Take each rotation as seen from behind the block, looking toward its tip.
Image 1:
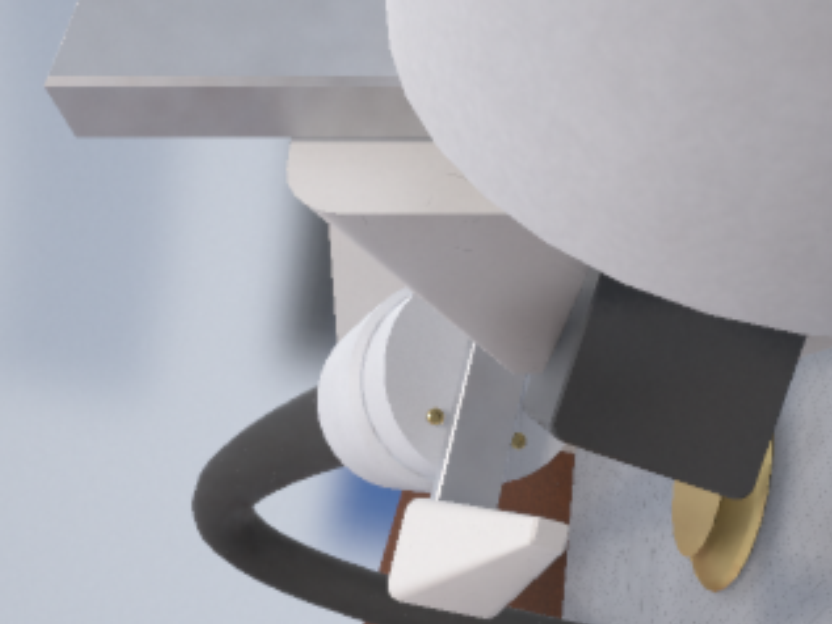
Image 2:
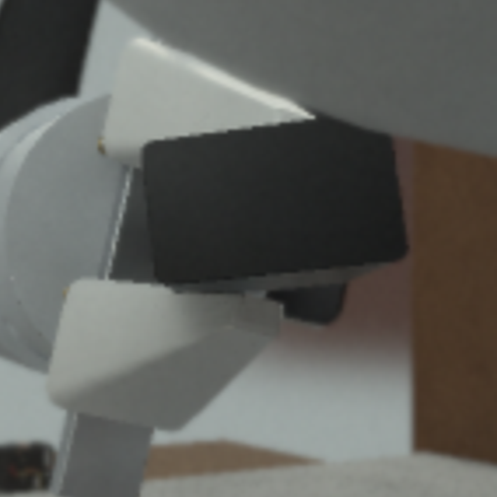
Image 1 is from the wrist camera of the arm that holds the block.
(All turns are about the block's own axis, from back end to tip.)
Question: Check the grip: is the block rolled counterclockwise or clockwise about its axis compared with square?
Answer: clockwise
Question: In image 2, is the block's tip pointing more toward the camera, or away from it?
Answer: toward
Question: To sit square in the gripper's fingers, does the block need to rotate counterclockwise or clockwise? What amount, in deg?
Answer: counterclockwise, 18°
